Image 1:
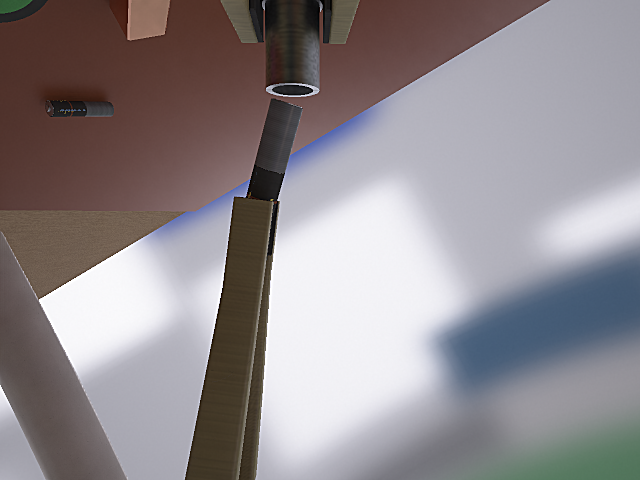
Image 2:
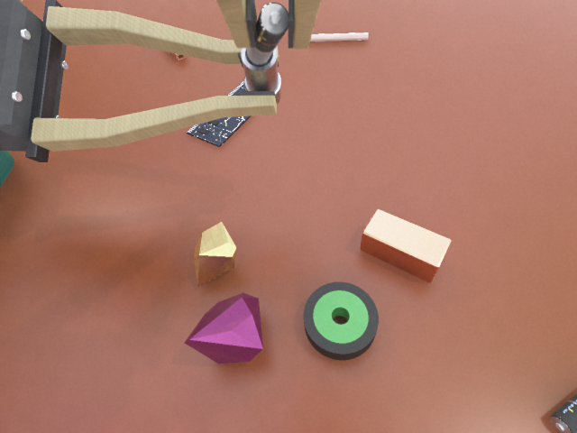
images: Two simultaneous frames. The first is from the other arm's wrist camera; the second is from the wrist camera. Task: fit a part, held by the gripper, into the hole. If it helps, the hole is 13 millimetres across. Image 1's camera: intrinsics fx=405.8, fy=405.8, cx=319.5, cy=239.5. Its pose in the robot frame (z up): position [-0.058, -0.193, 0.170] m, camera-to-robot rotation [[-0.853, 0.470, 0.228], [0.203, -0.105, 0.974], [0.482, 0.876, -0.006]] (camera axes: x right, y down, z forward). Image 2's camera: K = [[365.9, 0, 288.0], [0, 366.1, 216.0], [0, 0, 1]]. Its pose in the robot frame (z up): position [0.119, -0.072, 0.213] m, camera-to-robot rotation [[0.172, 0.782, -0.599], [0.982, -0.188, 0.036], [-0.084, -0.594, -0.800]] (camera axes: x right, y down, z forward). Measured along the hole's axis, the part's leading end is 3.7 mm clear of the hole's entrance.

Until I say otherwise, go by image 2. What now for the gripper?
Swing the part's tail end 9 degrees left and 19 degrees to the far side, pivoting on its tip. Move the part 2 mm to the far side. Then guide it straight in.
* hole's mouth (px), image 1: (292, 90)
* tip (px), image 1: (287, 102)
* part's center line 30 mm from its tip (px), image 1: (263, 192)
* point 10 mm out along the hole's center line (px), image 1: (292, 123)
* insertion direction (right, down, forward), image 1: [0.00, -0.99, -0.11]
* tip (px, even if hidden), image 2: (258, 52)
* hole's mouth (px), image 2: (259, 53)
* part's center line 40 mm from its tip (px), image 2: (273, 22)
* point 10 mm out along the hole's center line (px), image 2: (257, 40)
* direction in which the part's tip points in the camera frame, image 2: [-0.21, -0.17, 0.96]
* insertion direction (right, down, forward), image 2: [-0.01, 0.13, 0.99]
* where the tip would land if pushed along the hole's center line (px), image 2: (259, 57)
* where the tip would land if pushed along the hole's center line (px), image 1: (287, 90)
